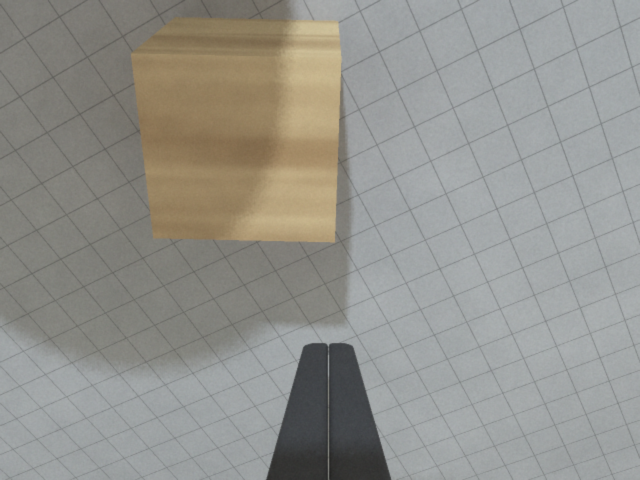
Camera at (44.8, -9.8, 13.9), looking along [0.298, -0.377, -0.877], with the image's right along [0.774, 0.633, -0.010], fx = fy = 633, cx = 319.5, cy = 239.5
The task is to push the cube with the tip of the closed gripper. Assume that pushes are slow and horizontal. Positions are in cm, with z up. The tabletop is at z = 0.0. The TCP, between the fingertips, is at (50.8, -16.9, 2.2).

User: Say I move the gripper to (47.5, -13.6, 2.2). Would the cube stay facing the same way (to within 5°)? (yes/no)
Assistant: no

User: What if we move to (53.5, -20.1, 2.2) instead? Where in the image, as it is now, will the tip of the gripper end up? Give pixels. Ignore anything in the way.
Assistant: (331, 475)
